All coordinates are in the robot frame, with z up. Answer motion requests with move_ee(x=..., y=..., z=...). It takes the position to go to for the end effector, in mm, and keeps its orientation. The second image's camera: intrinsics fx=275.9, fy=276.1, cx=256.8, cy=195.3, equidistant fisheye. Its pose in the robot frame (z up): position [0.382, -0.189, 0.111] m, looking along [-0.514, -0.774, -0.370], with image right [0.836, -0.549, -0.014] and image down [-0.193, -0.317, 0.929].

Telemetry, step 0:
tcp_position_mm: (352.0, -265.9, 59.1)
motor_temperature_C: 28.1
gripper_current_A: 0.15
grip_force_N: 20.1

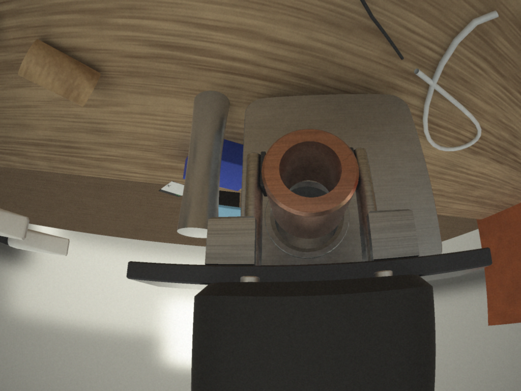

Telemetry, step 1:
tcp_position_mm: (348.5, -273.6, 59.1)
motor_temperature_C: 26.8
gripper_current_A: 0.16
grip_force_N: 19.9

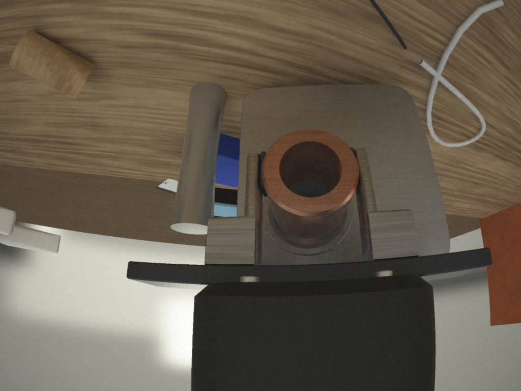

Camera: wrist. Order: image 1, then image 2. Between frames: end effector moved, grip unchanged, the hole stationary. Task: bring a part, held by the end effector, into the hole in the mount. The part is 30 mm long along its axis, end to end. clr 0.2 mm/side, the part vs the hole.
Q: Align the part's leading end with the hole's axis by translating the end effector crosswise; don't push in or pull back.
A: move_ee(x=348.4, y=-273.5, z=59.1)
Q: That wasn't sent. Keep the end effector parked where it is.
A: move_ee(x=348.5, y=-273.6, z=59.1)
